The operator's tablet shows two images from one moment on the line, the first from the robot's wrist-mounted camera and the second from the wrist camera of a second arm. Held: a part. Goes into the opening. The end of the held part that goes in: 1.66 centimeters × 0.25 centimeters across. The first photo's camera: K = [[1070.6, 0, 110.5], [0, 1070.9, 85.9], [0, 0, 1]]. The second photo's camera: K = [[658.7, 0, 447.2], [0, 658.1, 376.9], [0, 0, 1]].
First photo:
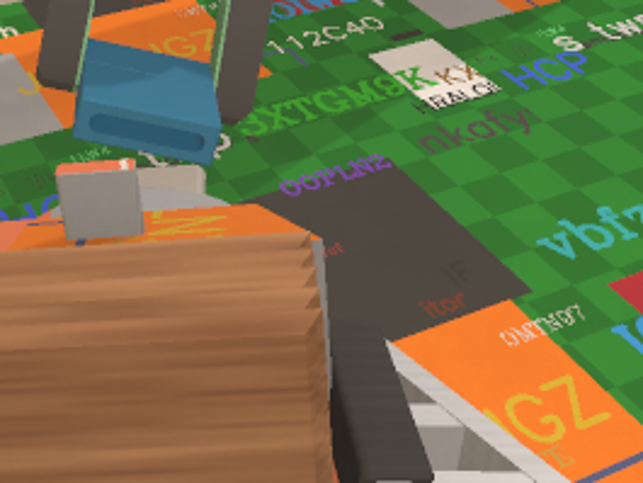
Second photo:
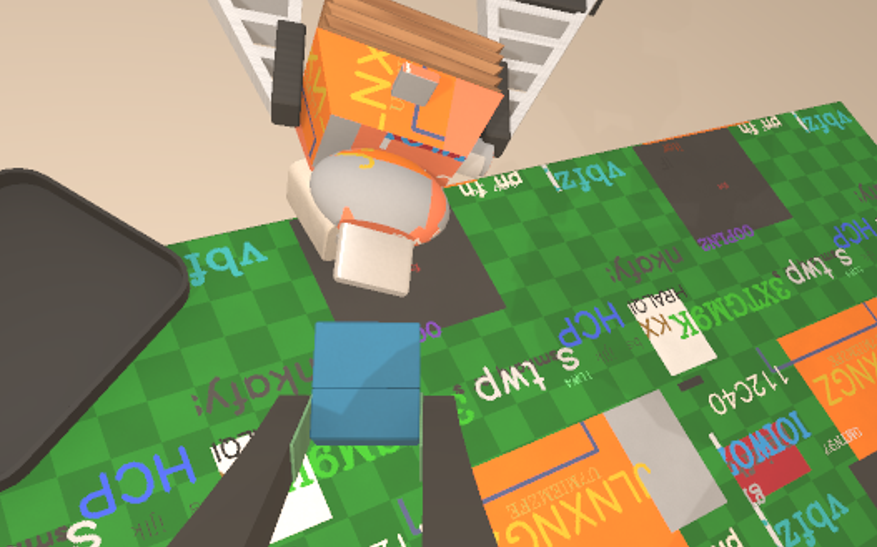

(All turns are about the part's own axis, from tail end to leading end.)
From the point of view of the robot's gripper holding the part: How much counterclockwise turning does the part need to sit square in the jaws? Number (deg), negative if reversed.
-8
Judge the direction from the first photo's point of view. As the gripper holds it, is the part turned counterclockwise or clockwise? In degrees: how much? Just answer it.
Counterclockwise, 8°
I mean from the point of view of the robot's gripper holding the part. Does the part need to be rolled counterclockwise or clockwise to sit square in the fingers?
Clockwise
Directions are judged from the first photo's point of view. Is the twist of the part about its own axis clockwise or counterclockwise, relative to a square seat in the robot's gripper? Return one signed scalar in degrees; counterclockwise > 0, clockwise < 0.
8
